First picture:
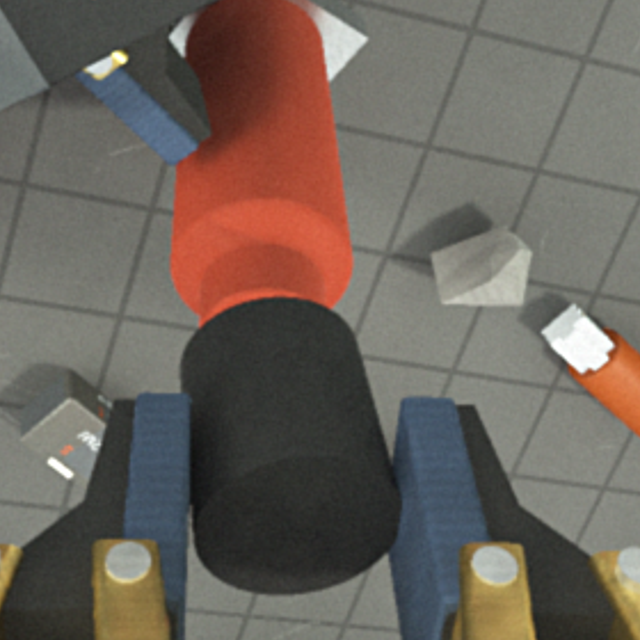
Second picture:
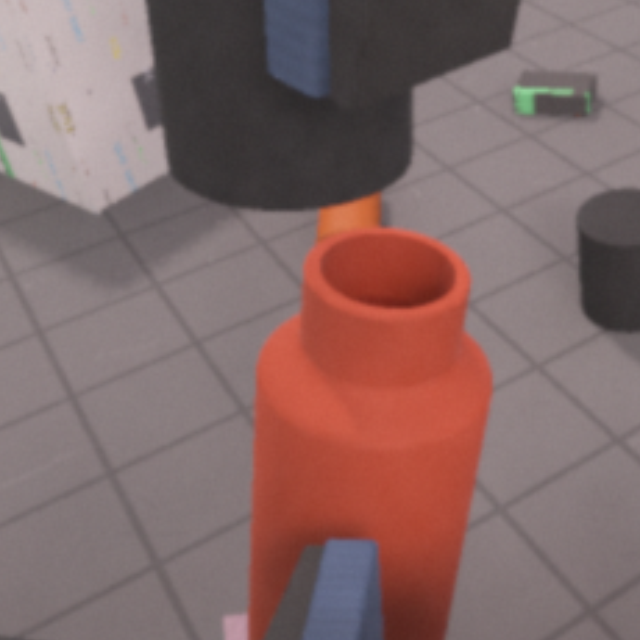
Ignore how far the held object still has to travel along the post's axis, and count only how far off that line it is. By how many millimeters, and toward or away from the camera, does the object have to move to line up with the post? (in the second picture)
13.0 mm away from the camera.
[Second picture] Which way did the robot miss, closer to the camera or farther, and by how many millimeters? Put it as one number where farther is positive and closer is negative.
-13.0 mm
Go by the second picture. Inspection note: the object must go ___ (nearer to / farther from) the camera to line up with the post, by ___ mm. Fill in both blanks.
Farther from, 13.0 mm
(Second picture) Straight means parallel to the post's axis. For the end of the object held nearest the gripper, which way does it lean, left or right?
left
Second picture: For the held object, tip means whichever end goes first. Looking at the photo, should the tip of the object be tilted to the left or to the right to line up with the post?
To the left.
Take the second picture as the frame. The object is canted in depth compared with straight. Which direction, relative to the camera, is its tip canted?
Toward the camera
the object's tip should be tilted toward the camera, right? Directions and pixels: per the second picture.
no
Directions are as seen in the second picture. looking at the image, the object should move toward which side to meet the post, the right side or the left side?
the right side
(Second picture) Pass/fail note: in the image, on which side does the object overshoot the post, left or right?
Left
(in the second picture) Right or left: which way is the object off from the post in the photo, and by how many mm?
Left, 12.3 mm
